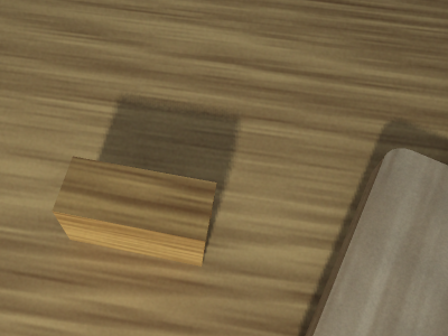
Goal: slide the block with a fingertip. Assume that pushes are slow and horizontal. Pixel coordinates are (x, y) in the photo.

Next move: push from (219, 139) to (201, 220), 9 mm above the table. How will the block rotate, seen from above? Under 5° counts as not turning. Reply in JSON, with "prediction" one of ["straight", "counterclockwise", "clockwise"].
{"prediction": "clockwise"}
